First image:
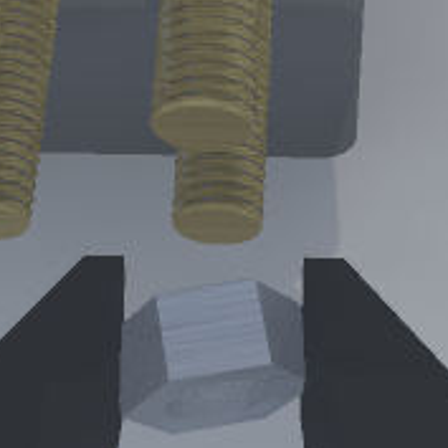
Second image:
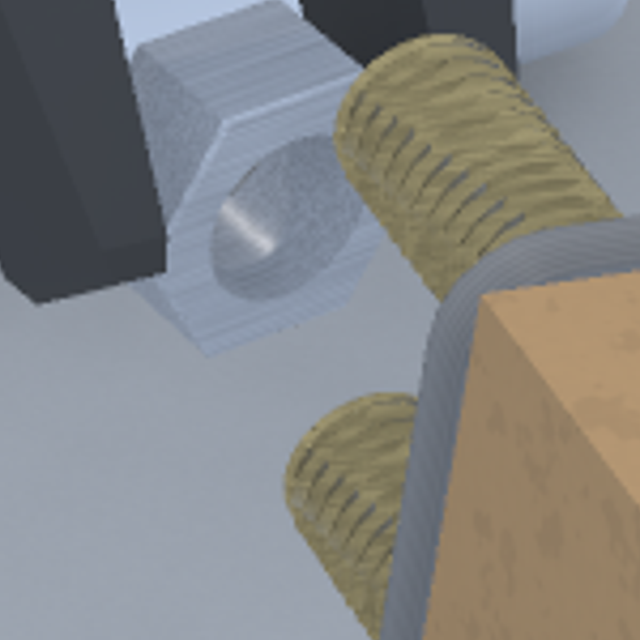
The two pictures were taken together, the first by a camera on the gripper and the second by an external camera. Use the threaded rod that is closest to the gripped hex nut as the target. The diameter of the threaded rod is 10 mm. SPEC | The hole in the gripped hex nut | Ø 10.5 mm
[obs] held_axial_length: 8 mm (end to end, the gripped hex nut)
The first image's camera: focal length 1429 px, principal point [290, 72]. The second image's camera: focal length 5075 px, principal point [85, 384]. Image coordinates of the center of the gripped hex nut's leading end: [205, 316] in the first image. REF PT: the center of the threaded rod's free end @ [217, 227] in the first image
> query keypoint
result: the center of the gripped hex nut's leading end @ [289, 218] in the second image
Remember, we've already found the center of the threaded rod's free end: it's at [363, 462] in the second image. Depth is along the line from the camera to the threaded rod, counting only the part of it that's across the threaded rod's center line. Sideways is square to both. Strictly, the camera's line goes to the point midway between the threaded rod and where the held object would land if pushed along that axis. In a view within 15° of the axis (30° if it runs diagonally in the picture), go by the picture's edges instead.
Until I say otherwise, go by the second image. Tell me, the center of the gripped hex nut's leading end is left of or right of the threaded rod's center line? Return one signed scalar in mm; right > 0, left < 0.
4
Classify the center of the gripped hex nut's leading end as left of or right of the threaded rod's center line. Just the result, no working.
right
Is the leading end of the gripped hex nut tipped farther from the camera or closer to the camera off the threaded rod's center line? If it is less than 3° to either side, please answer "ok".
farther
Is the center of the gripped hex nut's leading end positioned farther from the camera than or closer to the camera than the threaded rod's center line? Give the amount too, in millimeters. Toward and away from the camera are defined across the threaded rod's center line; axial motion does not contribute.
6 mm closer
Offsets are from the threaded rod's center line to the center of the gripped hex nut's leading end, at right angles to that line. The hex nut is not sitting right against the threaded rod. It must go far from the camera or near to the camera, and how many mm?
Far from the camera, by 6 mm.
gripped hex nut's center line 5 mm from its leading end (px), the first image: [213, 365]
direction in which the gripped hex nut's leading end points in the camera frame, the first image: [-0.19, -0.85, 0.49]
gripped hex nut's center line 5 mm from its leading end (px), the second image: [236, 172]
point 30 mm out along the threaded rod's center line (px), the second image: [156, 160]
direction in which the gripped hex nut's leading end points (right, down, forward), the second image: [0.55, 0.53, -0.64]
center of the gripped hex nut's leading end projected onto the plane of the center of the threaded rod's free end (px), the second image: [381, 348]
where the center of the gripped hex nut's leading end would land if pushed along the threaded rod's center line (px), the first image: [212, 197]
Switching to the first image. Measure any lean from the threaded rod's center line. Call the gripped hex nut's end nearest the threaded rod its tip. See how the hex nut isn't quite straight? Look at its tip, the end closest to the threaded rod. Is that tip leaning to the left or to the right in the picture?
Left
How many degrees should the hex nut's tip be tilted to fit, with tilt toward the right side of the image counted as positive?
12.6°
